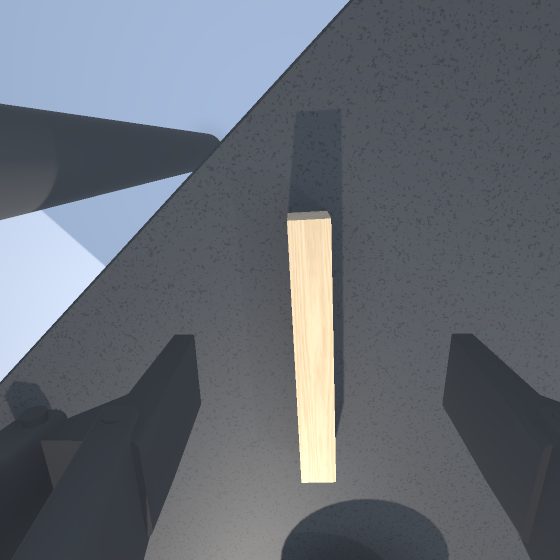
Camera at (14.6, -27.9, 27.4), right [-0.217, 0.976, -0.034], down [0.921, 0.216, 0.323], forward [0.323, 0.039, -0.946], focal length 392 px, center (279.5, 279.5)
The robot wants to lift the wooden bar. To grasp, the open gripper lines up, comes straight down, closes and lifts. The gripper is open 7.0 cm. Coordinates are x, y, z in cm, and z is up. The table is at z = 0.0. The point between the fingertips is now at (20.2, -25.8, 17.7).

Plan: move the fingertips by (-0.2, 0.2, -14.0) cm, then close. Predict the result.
The fingers miss it, and close on air.

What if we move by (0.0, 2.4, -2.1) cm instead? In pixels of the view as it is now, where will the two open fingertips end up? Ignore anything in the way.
(282, 351) and (492, 351)

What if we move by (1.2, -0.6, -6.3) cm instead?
(213, 314) and (371, 313)

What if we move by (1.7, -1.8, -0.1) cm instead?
(132, 405) and (366, 406)

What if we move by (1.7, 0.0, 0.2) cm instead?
(187, 422) and (428, 423)

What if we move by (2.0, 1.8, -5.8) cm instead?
(261, 346) and (421, 345)

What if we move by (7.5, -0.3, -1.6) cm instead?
(170, 510) and (352, 513)
